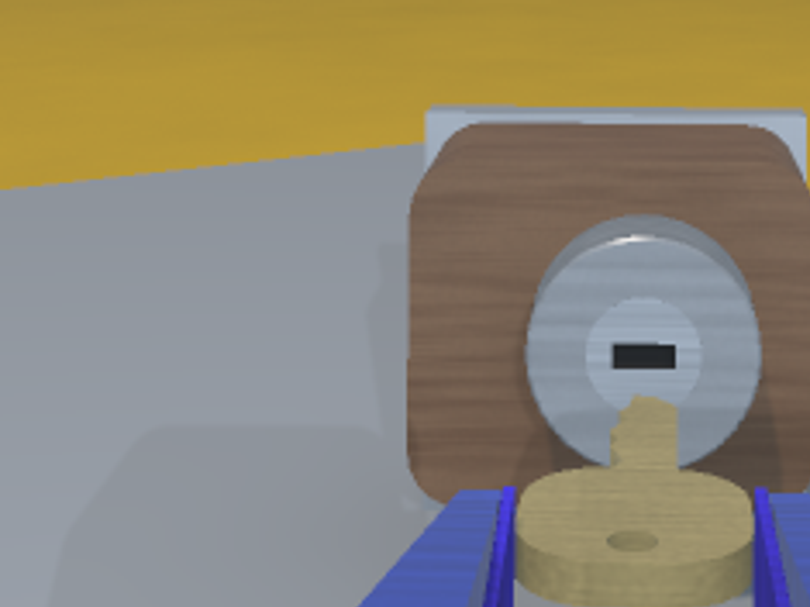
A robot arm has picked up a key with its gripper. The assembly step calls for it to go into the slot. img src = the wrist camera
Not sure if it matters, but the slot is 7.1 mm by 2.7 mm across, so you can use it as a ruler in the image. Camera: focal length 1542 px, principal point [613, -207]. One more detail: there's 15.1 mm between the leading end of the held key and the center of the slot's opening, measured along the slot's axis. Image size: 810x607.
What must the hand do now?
Swing the key's back end 2 deg further from the camera, pivoting on its tip. Then guide it straight in.
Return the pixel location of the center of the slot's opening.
[643, 356]
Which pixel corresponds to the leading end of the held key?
[643, 408]
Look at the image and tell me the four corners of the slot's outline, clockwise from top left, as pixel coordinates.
[611, 343], [676, 344], [676, 369], [611, 368]
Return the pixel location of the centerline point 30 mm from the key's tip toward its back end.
[634, 533]
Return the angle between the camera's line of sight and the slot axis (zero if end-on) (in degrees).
19 deg
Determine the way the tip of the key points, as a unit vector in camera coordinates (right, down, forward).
[0.04, 0.06, 1.00]
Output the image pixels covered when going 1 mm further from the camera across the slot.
9.3
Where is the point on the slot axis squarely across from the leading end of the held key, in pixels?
[644, 408]
